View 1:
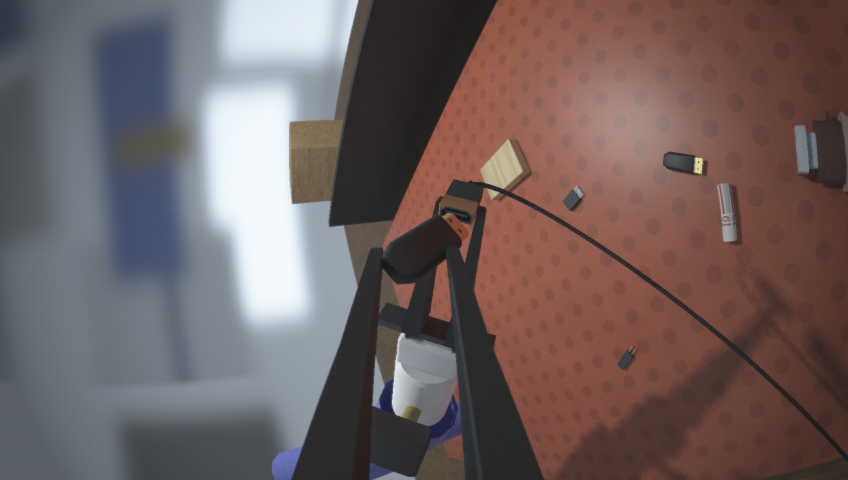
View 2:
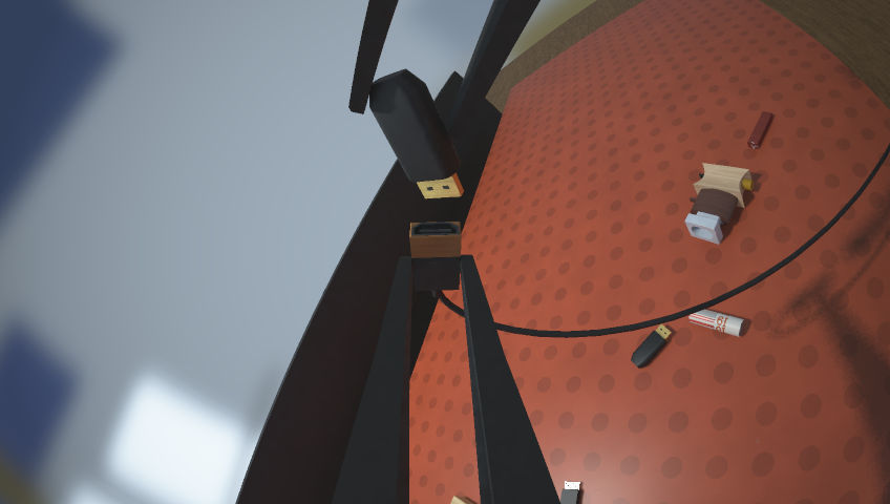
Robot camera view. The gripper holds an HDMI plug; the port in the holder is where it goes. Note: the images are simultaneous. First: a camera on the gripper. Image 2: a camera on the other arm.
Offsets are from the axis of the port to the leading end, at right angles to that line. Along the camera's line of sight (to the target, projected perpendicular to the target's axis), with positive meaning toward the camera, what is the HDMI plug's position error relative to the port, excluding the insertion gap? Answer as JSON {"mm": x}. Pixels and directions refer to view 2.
{"mm": -3.4}
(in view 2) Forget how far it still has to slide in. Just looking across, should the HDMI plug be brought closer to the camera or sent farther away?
closer
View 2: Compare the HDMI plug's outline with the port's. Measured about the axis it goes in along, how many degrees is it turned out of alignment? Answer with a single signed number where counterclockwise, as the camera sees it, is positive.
-26 degrees
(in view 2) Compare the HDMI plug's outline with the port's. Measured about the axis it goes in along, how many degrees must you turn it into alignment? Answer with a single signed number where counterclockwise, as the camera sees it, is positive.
+26 degrees
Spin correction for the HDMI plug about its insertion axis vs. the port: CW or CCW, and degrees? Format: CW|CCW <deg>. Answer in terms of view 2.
CCW 26
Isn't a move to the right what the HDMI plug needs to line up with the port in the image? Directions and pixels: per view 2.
No
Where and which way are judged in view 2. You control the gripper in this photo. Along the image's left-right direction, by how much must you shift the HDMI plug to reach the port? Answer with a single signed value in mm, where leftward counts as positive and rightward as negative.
+3.6 mm
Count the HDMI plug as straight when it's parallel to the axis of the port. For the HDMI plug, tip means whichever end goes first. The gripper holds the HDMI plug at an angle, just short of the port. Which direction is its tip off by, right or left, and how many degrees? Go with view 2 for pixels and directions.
Right, 22 degrees
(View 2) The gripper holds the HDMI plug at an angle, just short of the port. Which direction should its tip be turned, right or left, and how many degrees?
Left, 22 degrees
